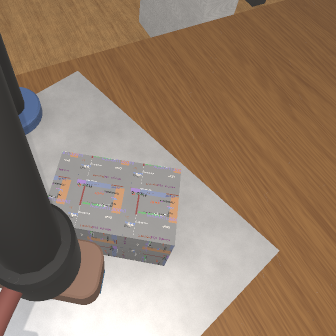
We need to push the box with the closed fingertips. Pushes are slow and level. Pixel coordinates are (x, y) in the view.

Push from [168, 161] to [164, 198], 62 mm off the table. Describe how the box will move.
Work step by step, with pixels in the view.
In the view, it goes mostly down.
The center of mass is at [113, 209]. Projected to the push's height, it's at [113, 200].
The push's line passes right of the center of mass.
Pushing down, right of the center of mass, turns it clockwise.
Answer: It slides, and turns clockwise by about 20° (seen from above).
